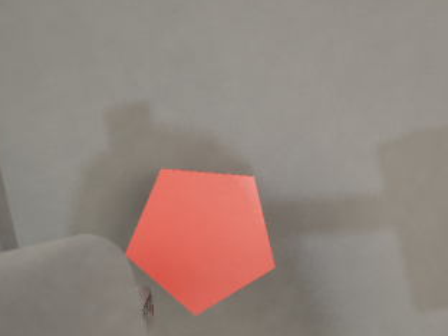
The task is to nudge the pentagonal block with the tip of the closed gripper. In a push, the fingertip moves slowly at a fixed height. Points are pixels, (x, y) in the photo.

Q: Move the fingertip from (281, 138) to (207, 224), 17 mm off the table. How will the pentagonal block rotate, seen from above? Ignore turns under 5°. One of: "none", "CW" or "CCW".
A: none
